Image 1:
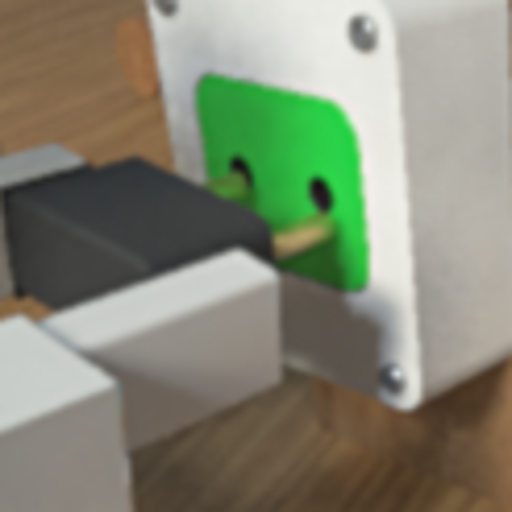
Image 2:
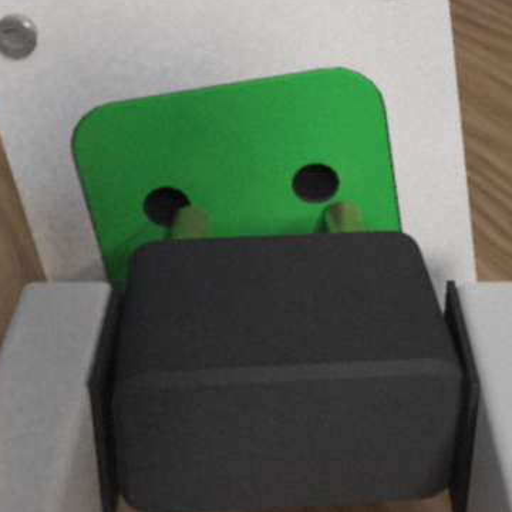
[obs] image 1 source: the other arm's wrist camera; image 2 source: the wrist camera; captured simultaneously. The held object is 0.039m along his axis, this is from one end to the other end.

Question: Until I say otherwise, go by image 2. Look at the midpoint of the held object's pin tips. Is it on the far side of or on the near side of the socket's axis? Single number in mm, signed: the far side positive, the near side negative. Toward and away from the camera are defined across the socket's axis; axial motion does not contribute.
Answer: 2

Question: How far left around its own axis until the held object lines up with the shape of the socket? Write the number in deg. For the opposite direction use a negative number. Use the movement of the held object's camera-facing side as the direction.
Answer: 9

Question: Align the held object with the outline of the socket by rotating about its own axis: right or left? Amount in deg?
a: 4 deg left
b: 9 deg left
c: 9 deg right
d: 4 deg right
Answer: b

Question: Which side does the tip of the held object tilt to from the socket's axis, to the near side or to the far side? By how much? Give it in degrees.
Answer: Far side, 1 deg

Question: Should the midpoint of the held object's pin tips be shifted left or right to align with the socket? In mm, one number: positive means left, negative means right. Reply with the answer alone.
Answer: 3

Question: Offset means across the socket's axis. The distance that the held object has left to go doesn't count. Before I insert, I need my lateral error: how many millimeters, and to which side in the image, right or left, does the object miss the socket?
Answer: 3 mm, right
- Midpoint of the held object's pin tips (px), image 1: (282,204)
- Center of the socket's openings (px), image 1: (280,183)
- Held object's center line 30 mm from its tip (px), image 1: (128,262)
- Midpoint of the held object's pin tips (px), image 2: (266,216)
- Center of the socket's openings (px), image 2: (241,195)
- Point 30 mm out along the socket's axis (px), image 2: (239,354)
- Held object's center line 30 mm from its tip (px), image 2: (284,380)
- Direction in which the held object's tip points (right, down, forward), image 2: [-0.07, -0.42, 0.91]
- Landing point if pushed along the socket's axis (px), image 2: (266,206)
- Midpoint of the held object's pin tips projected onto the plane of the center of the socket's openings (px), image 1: (293,200)
